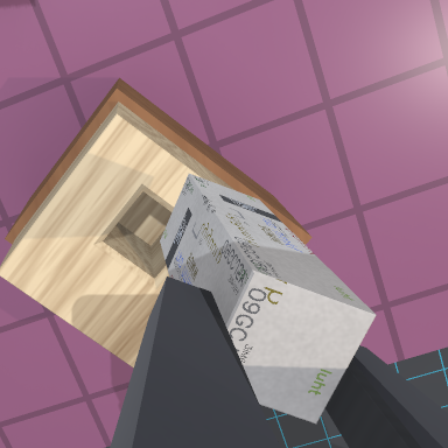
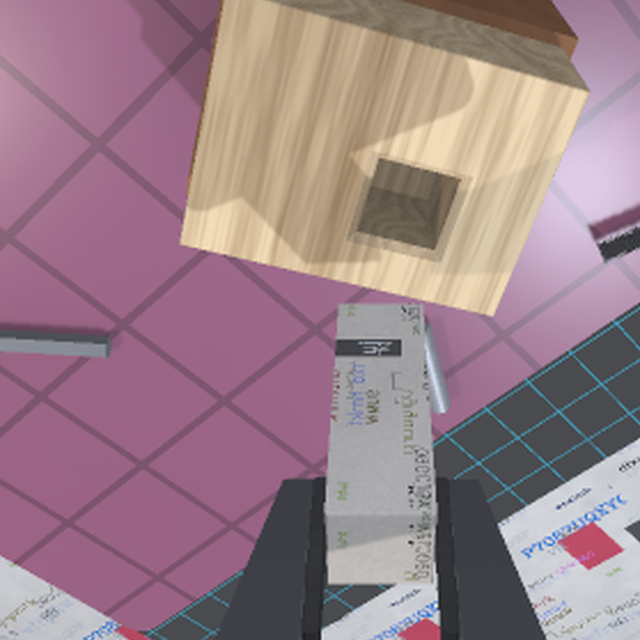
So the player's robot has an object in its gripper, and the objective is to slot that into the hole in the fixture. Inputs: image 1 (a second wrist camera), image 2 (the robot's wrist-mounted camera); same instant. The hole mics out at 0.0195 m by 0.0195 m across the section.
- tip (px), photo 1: [208, 220]
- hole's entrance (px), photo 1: [149, 238]
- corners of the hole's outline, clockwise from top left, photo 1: [143, 193], [196, 232], [154, 281], [102, 243]
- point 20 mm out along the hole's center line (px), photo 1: [152, 266]
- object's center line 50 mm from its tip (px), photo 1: [269, 322]
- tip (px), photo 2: [380, 336]
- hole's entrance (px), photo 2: [408, 209]
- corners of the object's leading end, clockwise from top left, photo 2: [338, 302], [422, 302], [420, 368], [340, 368]
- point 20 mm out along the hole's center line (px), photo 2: [413, 253]
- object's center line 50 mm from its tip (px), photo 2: [380, 513]
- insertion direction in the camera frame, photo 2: [-0.03, -0.56, 0.83]
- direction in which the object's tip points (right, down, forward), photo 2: [0.00, -0.59, 0.81]
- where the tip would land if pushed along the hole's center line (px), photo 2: [378, 276]
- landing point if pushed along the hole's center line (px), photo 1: [196, 191]

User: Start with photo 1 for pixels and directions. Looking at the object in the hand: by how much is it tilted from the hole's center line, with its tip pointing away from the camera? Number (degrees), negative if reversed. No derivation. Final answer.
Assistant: 1

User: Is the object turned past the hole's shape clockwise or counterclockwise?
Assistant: counterclockwise

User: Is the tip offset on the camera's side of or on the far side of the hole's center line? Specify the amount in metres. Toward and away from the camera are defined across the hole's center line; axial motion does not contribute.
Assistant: camera's side, 0.0104 m

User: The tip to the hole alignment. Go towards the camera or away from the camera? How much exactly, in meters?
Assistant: away, 0.0104 m

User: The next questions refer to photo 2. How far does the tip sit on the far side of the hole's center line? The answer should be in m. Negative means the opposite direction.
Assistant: 0.0173
